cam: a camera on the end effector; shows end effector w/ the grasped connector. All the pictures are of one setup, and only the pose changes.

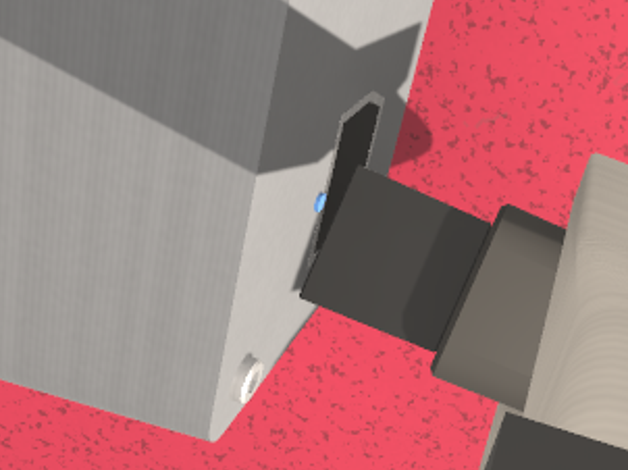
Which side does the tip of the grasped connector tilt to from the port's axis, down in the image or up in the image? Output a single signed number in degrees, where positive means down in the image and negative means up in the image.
-4
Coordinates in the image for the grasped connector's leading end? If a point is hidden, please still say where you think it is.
(339, 229)
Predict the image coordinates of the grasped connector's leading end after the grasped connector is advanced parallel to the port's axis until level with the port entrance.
(327, 226)

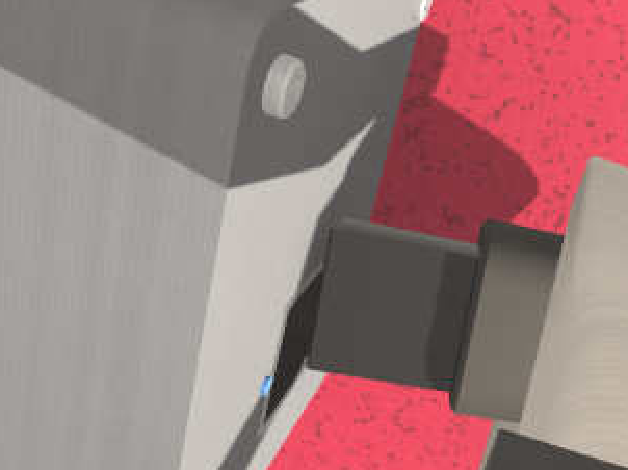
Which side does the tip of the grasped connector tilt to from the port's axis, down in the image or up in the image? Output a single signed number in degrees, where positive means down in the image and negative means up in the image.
+8
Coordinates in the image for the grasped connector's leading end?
(328, 284)
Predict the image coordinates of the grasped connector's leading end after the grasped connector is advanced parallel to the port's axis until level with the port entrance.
(312, 279)

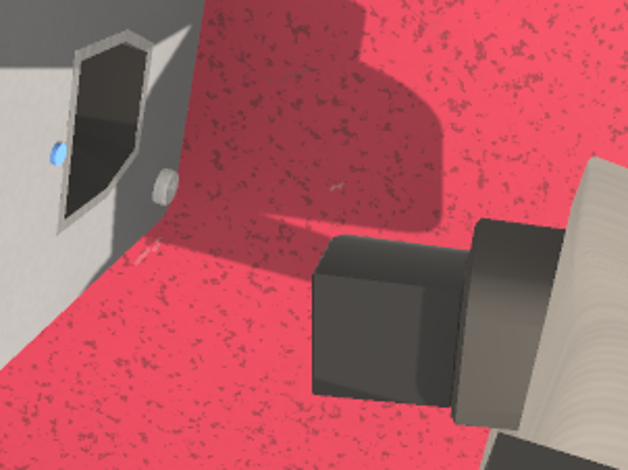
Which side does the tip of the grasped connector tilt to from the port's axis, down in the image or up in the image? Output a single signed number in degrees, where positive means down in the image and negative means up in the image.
+9
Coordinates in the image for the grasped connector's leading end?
(326, 302)
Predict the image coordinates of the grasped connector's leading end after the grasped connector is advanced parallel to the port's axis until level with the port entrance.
(95, 239)

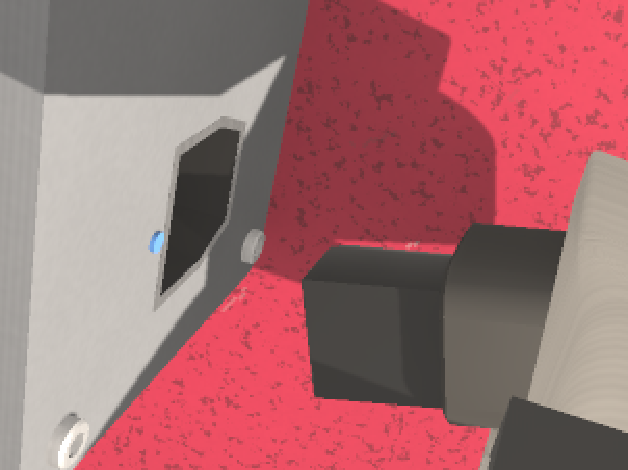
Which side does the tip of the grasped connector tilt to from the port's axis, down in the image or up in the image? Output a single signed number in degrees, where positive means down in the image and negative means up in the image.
+13
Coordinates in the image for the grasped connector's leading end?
(329, 310)
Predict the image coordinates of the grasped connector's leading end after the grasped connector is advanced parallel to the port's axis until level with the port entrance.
(208, 272)

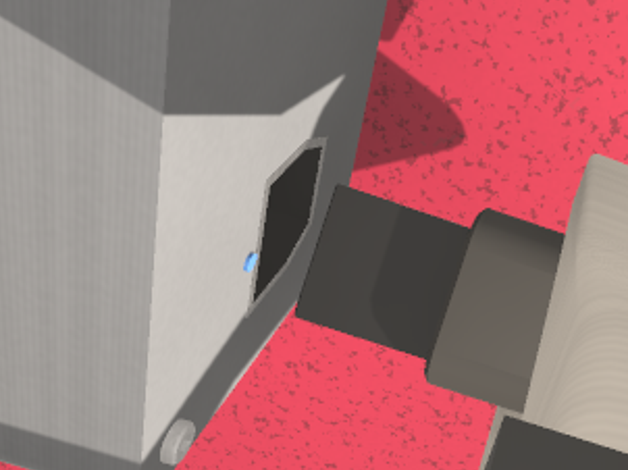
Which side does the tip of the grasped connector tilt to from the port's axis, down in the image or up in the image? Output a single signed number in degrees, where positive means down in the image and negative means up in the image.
+1
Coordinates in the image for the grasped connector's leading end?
(334, 250)
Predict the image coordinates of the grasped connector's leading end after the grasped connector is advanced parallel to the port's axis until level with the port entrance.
(285, 233)

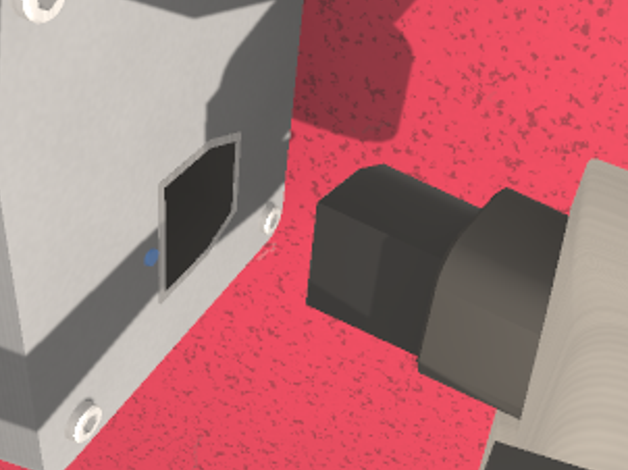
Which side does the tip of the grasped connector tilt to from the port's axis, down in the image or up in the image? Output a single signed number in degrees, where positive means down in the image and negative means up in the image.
-4
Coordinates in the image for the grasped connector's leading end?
(344, 224)
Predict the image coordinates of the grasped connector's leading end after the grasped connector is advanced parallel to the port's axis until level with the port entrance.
(202, 170)

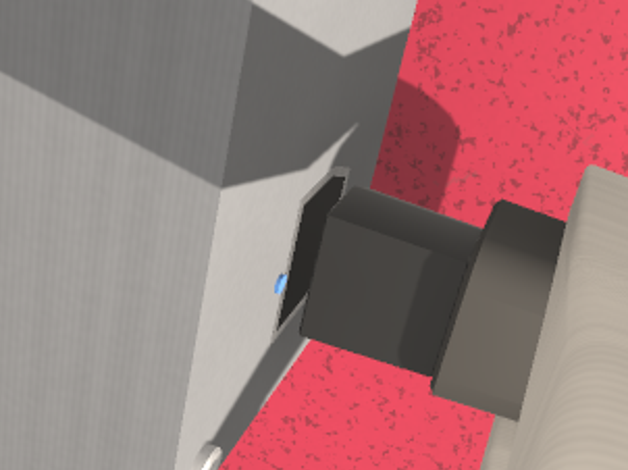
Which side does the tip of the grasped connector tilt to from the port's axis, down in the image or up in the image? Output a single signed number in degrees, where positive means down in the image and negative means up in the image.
0
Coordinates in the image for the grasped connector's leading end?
(333, 249)
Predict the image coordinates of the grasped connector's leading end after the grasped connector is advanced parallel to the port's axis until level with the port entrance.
(313, 242)
